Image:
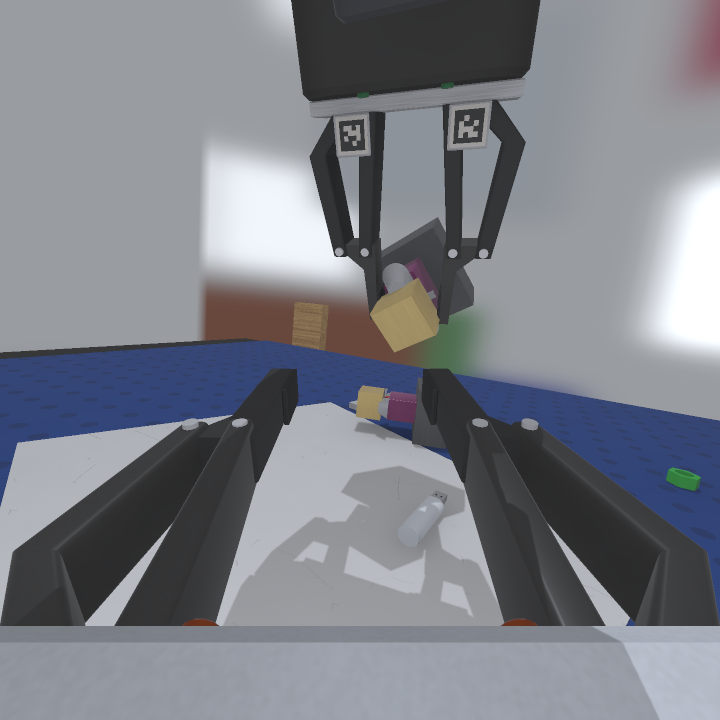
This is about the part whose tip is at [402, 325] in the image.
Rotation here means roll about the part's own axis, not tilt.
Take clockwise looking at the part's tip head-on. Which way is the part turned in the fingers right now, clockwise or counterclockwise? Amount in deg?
30° counterclockwise

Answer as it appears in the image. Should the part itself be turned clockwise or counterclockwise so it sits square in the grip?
Clockwise

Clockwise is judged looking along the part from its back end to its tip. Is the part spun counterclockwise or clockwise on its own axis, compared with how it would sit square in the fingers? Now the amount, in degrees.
30° clockwise

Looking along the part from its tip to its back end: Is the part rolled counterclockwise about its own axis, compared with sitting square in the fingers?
Yes
